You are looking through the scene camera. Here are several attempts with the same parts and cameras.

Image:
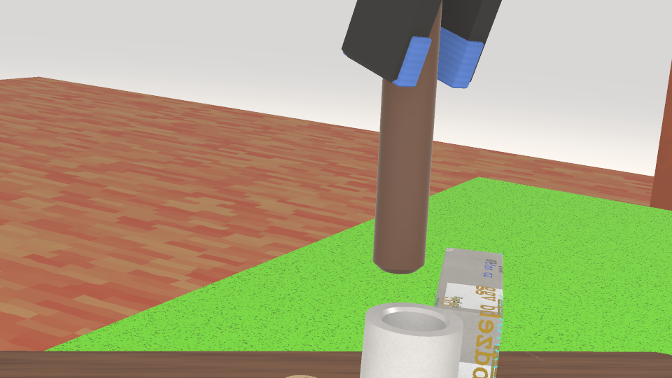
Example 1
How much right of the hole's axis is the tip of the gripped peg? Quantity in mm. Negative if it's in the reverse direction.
-6

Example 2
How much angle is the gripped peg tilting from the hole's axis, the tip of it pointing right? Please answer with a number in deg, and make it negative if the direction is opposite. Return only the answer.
1.9
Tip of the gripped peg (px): (398, 267)
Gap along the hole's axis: 10 mm

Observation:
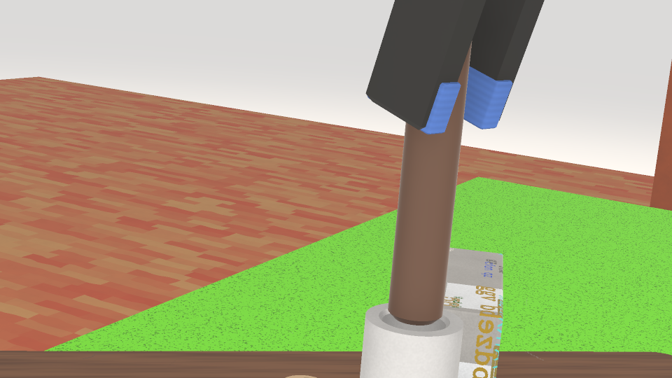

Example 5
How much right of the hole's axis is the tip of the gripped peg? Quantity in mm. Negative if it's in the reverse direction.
0

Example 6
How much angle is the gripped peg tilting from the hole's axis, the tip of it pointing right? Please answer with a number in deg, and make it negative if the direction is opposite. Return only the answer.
0.0
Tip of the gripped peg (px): (414, 318)
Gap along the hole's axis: 0 mm

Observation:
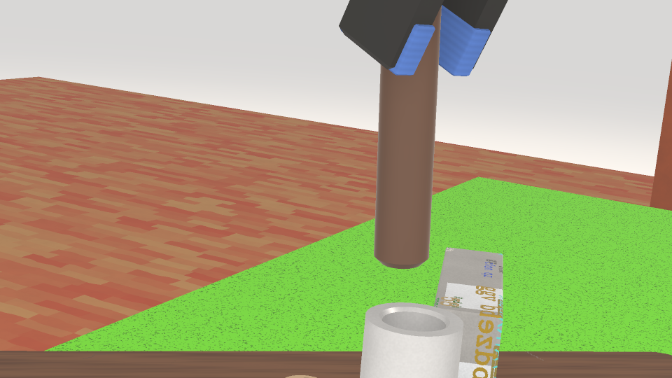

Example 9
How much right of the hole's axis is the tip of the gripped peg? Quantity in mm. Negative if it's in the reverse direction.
-5

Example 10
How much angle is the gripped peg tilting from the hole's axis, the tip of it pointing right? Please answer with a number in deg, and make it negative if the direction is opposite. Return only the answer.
2.9
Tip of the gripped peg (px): (401, 262)
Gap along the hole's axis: 16 mm

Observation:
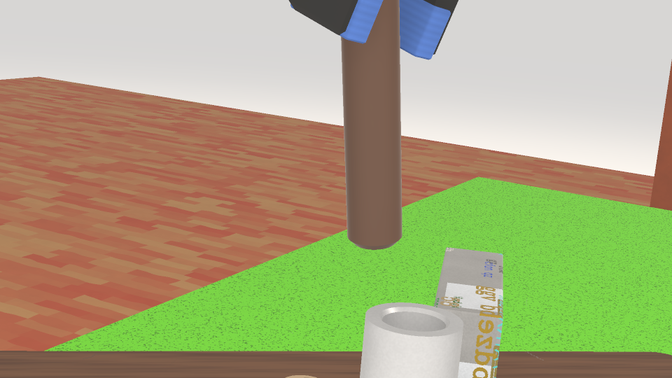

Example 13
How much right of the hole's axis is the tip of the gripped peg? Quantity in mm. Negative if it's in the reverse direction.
-14

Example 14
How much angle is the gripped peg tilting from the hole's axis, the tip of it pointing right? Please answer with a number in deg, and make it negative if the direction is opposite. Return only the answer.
5.8
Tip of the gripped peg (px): (374, 241)
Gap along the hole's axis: 21 mm

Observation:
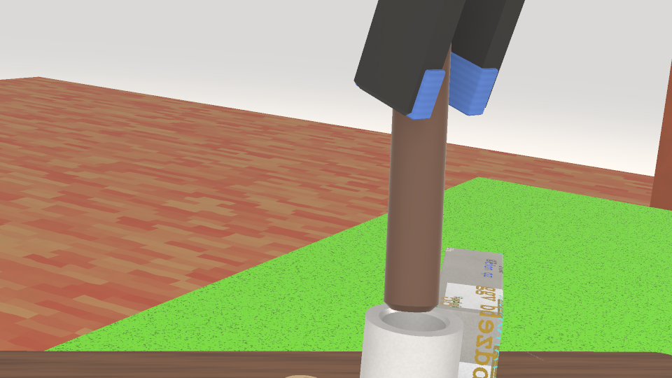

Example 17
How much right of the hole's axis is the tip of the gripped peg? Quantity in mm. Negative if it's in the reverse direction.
-1

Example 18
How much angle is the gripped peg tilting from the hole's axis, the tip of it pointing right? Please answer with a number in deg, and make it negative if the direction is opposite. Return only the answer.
3.0
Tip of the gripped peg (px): (410, 309)
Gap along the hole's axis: 4 mm

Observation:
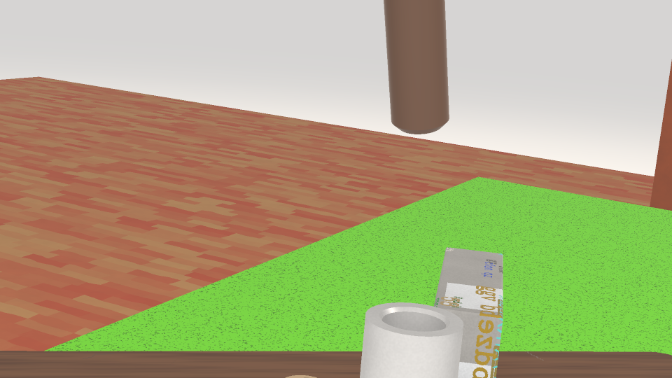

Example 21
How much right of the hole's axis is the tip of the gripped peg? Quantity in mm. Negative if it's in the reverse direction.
-4

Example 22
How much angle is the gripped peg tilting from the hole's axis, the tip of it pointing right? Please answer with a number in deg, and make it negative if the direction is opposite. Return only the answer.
7.8
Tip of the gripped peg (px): (420, 125)
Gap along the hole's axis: 57 mm
